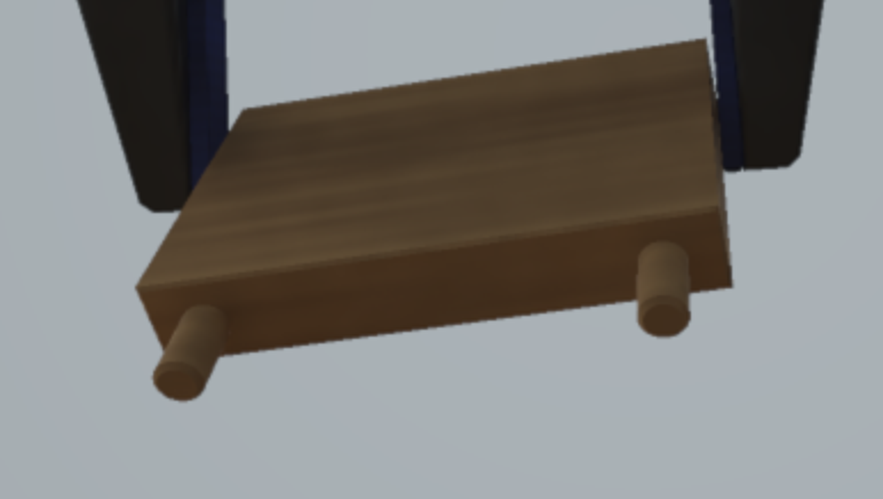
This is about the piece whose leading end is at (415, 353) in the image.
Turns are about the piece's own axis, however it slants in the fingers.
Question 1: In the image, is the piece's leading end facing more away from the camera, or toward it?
Toward
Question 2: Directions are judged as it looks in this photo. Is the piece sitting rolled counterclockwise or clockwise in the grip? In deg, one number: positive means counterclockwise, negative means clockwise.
4
